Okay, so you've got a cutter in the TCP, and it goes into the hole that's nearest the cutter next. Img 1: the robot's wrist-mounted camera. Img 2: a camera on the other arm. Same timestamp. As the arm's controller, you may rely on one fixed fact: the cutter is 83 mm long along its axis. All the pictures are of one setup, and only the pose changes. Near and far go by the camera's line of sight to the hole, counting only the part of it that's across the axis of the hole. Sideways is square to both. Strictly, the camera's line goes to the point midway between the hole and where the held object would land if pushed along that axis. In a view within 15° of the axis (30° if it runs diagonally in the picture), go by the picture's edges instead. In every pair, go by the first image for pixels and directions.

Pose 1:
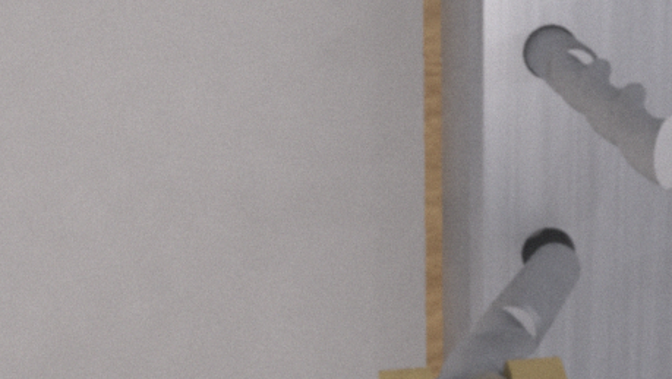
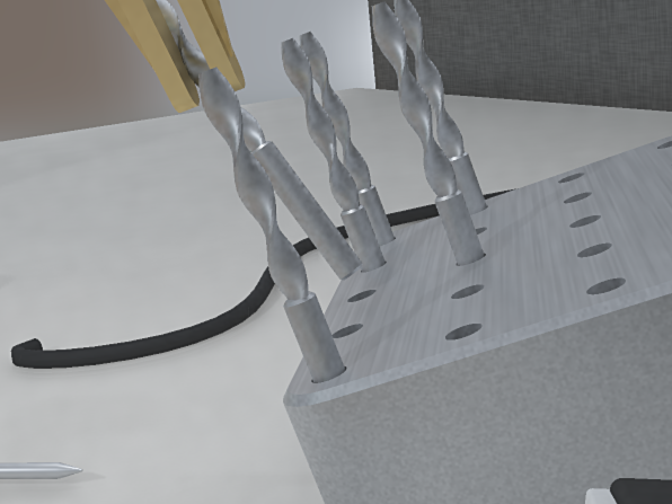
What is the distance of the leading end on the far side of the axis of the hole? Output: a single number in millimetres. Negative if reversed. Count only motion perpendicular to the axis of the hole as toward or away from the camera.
0.1

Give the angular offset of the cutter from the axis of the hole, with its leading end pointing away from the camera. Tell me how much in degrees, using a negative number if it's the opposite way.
14

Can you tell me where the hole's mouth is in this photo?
(548, 253)

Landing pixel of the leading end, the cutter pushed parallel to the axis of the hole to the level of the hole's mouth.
(548, 254)

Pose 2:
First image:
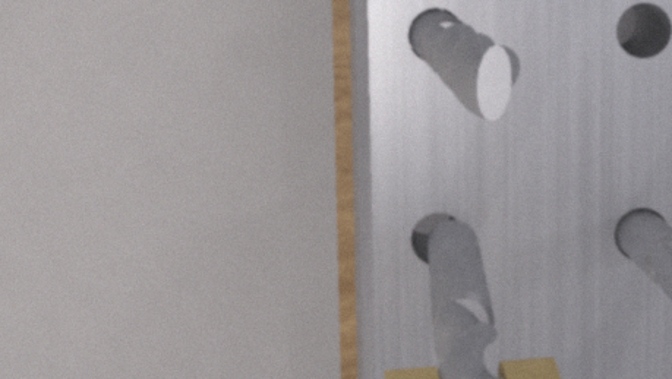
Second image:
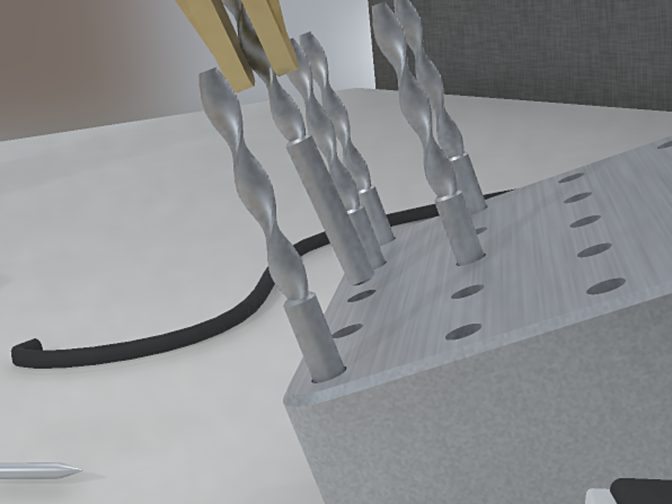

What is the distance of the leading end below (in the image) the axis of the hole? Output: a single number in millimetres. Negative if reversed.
-0.2

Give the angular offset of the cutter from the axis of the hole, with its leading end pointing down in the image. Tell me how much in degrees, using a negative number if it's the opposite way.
-1

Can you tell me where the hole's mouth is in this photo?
(438, 239)

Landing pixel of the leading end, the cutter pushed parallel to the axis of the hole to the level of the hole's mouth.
(450, 237)
